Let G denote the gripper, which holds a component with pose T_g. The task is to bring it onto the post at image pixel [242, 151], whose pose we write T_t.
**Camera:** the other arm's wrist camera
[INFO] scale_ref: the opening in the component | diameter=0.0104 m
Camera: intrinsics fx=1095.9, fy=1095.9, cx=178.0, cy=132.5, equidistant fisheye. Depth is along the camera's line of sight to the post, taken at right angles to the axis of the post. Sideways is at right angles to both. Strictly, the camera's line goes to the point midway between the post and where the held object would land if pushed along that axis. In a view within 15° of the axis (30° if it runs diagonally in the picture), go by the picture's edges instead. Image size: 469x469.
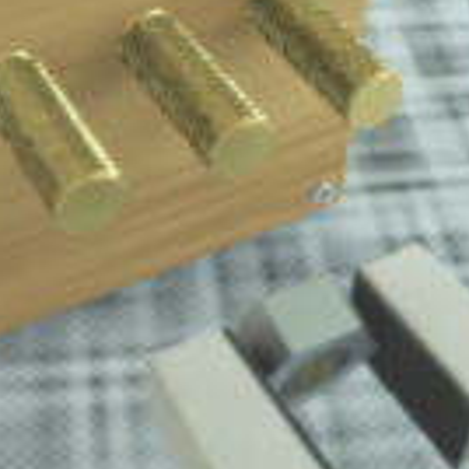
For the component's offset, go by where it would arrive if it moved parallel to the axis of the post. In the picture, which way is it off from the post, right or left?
left

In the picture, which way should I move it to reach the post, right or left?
right

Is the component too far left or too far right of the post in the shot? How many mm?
Left, 9 mm

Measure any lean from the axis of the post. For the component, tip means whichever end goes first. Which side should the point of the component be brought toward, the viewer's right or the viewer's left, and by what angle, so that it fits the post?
The viewer's left, 7°

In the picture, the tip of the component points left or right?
right

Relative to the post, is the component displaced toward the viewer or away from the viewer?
Away from the viewer

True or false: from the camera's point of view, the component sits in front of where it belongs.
False

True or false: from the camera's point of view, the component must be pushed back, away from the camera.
False

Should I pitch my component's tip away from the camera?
Yes.

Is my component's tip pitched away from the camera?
No.
